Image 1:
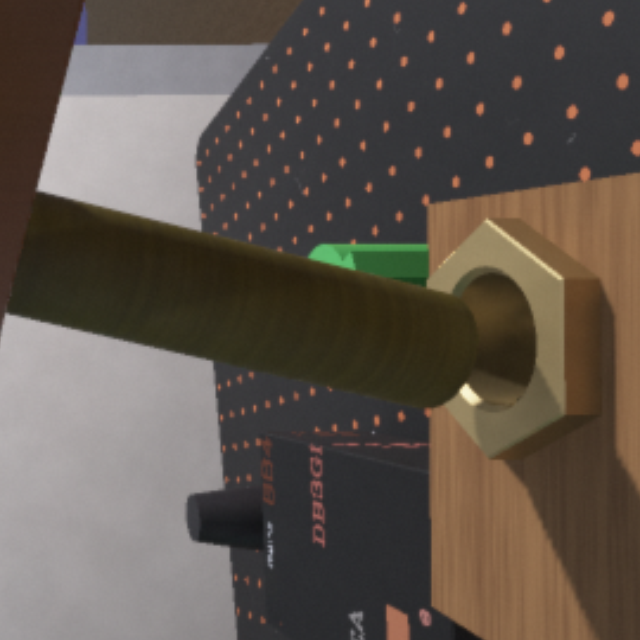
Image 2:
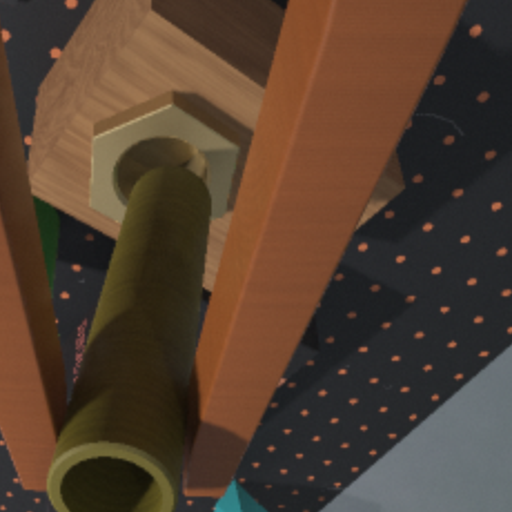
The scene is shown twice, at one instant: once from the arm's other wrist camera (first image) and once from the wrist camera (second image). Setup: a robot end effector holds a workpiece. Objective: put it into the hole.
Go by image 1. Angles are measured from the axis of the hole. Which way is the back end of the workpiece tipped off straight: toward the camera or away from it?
The back end is tipped toward the camera.
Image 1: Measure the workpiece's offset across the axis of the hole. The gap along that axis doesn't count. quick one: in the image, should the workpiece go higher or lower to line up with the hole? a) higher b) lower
a
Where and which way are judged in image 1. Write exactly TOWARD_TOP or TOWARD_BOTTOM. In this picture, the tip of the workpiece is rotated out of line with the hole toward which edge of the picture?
TOWARD_BOTTOM
